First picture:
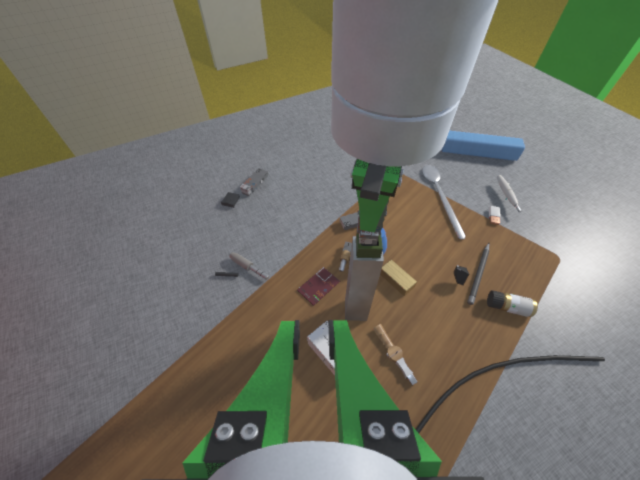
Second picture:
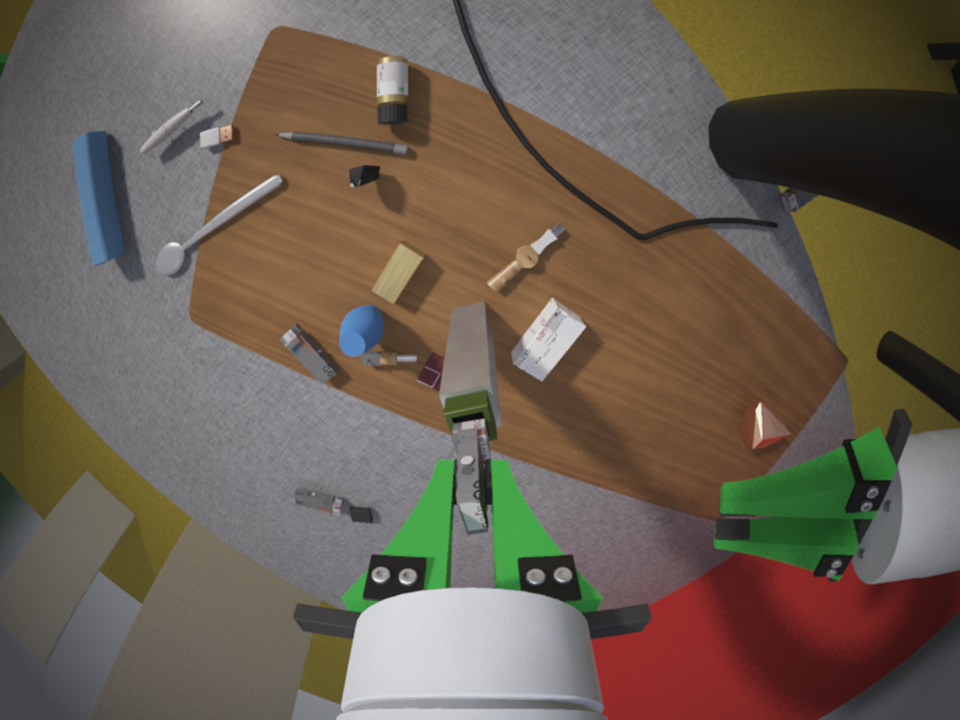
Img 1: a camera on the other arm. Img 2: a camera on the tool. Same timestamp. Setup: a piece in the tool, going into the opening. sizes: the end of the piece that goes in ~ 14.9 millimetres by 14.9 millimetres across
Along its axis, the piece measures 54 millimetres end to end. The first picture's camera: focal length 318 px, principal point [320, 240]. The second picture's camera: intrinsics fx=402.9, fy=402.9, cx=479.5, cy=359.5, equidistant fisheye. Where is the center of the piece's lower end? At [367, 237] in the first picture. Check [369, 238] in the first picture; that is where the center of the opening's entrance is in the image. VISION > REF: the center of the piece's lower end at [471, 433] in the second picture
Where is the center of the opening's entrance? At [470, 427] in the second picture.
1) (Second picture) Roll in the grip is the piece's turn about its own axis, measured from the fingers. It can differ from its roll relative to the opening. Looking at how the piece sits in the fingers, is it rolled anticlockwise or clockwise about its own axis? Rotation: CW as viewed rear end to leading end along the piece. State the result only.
anticlockwise

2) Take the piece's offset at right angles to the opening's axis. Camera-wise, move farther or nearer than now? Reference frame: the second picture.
Nearer

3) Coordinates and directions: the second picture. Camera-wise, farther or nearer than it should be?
Farther

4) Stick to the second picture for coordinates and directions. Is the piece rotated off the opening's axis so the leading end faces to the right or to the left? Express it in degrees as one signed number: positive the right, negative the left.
-1
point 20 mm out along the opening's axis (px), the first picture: [372, 223]
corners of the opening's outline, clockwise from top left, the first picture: [360, 231], [377, 232], [379, 246], [361, 245]
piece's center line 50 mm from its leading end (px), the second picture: [472, 511]
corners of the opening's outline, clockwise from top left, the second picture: [451, 418], [482, 411], [490, 436], [459, 442]
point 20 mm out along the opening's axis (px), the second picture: [470, 454]
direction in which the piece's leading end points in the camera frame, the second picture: [-0.03, -0.45, 0.90]
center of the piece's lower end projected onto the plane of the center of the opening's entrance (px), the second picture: [471, 430]
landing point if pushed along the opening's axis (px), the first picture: [367, 238]
